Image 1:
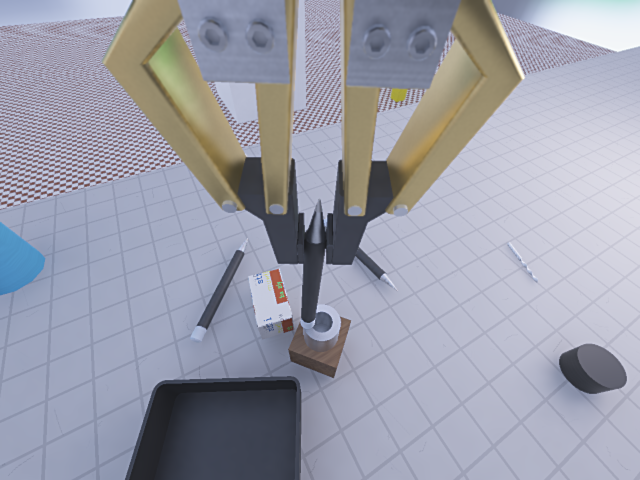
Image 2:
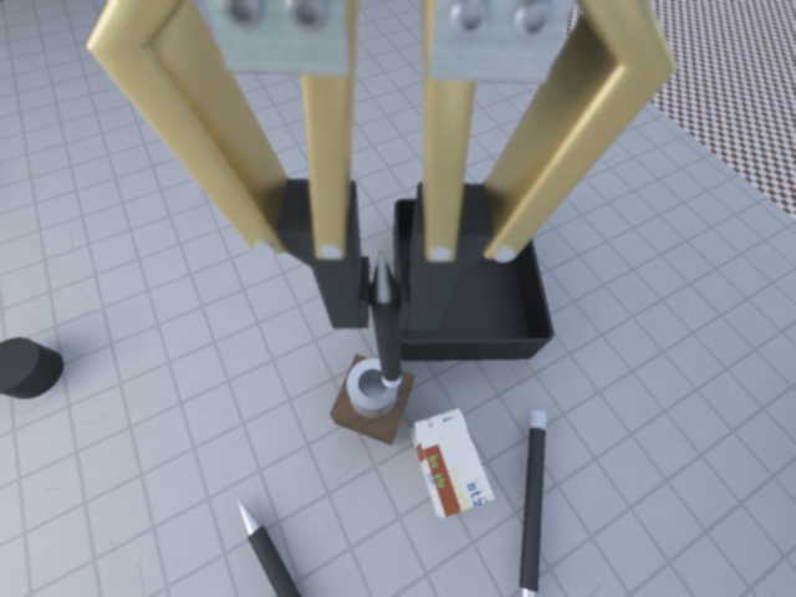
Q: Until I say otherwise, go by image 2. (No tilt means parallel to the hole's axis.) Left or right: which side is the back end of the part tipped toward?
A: Left
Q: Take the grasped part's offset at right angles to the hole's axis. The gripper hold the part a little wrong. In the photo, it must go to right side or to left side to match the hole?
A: Left side
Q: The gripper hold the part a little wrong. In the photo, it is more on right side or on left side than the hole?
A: Right side
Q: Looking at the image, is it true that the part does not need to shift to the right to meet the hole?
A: Yes
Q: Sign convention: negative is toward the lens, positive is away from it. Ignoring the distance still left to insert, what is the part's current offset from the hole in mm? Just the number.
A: 1.6
